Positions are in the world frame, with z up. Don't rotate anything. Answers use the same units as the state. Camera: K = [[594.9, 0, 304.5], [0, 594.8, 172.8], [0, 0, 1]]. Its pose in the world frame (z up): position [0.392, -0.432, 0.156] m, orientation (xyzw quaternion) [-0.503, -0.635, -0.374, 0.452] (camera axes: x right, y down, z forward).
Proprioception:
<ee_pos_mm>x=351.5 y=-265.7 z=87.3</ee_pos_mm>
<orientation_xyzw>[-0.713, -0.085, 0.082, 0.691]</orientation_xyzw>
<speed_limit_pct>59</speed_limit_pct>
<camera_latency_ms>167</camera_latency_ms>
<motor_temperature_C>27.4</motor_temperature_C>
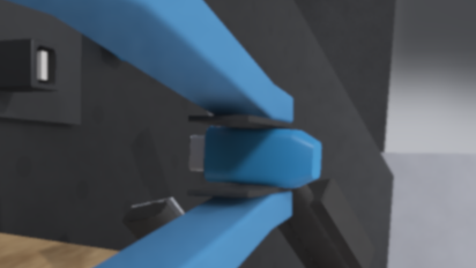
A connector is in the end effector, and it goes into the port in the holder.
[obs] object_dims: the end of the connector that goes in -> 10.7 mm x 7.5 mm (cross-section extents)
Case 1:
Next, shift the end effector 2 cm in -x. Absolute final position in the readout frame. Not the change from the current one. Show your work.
Now at x=351.5 y=-265.7 z=87.3
Move by x=-20.0 y=0.0 z=0.0
x: 351.5 - 20.0 = 331.5
y: -265.7 + 0.0 = -265.7
z: 87.3 + 0.0 = 87.3
Answer: x=331.5 y=-265.7 z=87.3
